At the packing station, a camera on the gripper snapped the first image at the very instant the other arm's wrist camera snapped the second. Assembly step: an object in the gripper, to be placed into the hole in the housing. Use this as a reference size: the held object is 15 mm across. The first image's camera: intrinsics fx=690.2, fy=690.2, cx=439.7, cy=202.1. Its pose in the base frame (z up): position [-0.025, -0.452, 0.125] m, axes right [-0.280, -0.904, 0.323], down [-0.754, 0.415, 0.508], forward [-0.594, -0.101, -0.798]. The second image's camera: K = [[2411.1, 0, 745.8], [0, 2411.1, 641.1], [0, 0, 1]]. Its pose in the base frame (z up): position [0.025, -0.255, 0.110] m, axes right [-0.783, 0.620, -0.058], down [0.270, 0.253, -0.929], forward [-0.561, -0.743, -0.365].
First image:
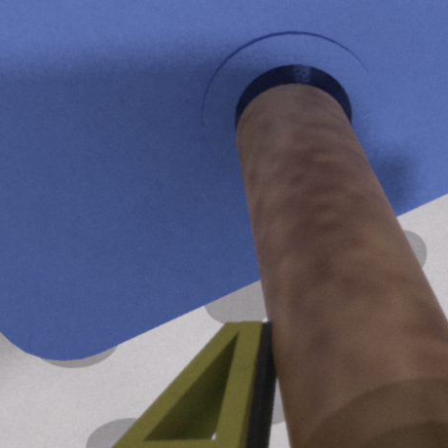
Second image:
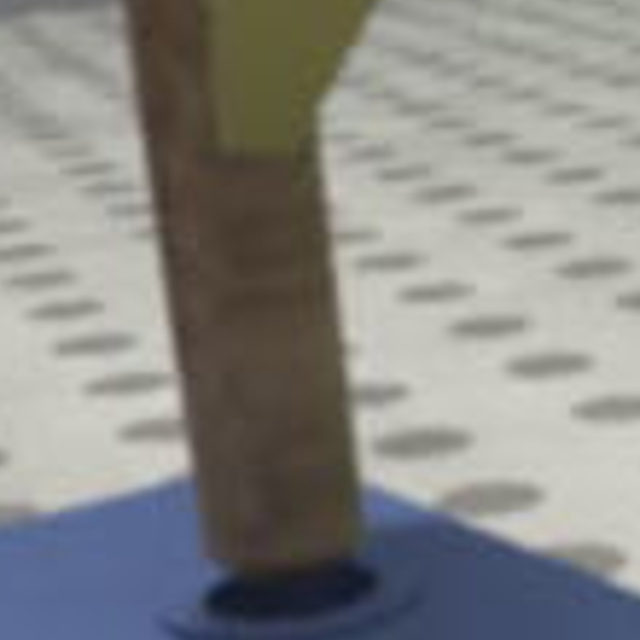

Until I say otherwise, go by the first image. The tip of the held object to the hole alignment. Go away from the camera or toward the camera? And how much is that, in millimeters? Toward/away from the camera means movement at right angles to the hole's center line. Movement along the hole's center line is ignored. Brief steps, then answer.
The first image: leading end at [291, 130], hole at [294, 120]
The second image: leading end at [287, 560], hole at [291, 589]
Let g be the gap along the axis, d the offset away from the first image's camera, and s the offset to the right in the first image
s ≈ -0.9 mm
In the first image it looks 1.1 mm out along the axis: 0.43 g + 0.9 d + 0.01 s = 1.1
In the second image it looks 2.7 mm out along the axis: 0.94 g + 0.11 d + 0.31 s = 2.7
Solving: g = 3.2 mm, d = -0.3 mm
Answer: Away, 0.3 mm
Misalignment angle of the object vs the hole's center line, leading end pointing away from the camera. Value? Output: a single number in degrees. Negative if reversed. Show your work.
If it were straight, the object would be seen about 26° from end-on
It's seen about 26° from end-on
Its tail end leans 26 - 26 = 0°
Answer: 0
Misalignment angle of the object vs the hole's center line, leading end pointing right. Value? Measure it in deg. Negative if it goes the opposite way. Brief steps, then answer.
Leading end at [291, 130]
50 mm back along its center line: [381, 401]
If it were straight, that would be at [388, 399]
The difference has a component of 6.3 px left
At about 12.93 px/mm, that's 6.3 / 12.93 = 0.5 mm
Its tail end leans asin(0.5 / 50) = 1° that way, so its leading end points right
Answer: 1
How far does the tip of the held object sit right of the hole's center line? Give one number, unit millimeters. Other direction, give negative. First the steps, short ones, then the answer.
Leading end at [291, 130], hole at [294, 120]
Gap along the axis ≈ 3.2 mm
Pushed straight in, it lands at [288, 120]
Its miss has a component of 6.3 px left
Scale that way ≈ 7.22 px/mm
Offset = 6.3 / 7.22 = 0.9 mm
Answer: -0.9
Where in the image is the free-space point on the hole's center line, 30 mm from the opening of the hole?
[338, 236]
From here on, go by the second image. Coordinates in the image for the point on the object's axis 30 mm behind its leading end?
[244, 236]
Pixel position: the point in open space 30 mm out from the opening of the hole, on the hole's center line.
[248, 270]
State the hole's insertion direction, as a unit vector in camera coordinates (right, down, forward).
[0.06, 0.93, 0.37]
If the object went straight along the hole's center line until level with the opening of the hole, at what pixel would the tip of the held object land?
[292, 592]
